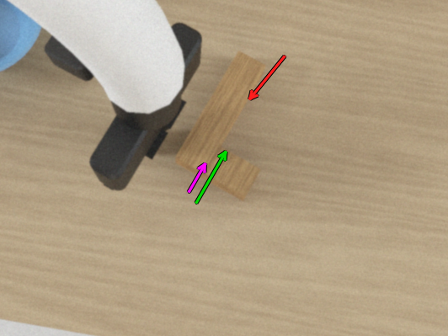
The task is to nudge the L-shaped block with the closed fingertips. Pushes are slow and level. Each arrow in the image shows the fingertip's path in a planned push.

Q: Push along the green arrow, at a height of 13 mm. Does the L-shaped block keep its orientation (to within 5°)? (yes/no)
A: no
